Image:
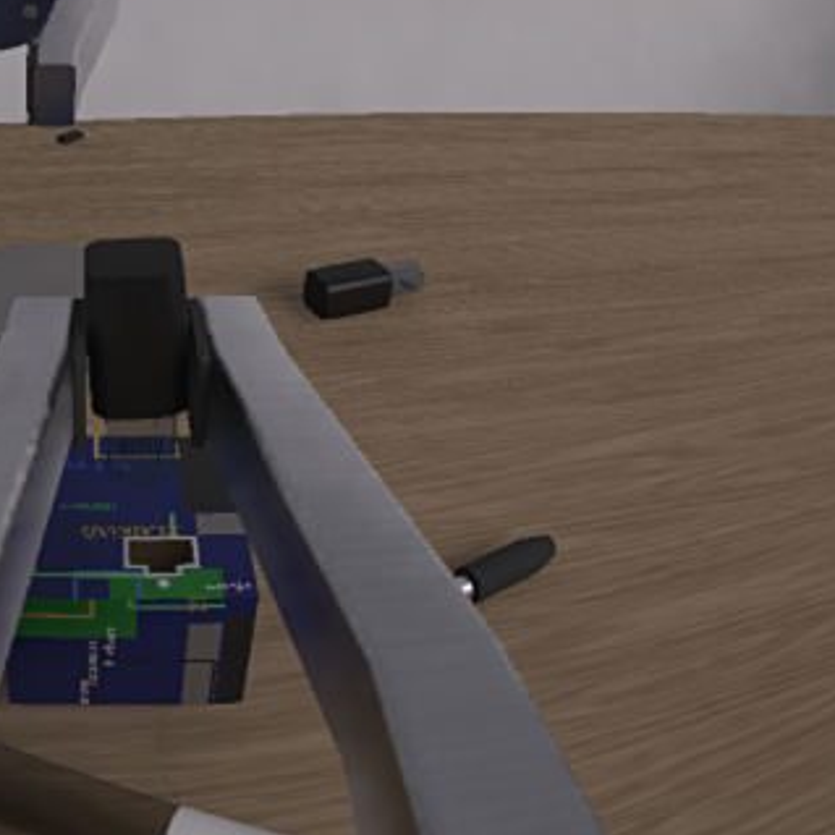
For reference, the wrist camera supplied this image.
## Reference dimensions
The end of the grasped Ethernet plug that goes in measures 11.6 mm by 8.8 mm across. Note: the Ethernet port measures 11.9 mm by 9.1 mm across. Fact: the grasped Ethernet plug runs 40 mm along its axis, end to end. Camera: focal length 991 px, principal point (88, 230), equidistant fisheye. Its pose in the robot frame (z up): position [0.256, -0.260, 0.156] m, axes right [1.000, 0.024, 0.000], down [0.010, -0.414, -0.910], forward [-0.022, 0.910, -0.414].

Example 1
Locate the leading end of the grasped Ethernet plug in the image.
(142, 467)
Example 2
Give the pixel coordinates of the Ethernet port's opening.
(161, 552)
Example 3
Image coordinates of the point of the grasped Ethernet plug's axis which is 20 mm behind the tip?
(138, 370)
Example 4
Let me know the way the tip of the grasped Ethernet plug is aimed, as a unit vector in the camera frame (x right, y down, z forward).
[0.06, 0.91, 0.41]
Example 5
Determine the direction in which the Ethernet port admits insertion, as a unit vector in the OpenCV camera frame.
[0.00, 0.91, 0.41]
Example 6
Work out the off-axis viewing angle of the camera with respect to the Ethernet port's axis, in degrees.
47
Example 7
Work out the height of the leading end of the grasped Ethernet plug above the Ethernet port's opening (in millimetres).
19.1
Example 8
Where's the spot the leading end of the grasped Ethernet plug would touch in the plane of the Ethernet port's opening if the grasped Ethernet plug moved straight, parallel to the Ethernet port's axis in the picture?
(139, 548)
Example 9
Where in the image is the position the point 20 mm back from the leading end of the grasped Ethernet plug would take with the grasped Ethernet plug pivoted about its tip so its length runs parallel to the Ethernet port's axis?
(145, 370)
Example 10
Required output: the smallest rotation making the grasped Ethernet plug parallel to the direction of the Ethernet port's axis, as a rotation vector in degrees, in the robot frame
[0, 4, 0]
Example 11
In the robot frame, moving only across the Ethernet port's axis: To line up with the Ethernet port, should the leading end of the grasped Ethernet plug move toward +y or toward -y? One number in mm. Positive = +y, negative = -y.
-1.1
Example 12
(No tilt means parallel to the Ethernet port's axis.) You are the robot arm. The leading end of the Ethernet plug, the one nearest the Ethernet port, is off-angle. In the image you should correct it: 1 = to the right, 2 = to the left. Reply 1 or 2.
2
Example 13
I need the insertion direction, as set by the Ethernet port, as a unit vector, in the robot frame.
[0.00, 0.00, -1.00]
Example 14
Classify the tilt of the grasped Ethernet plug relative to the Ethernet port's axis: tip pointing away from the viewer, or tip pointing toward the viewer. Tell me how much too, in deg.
0 degrees
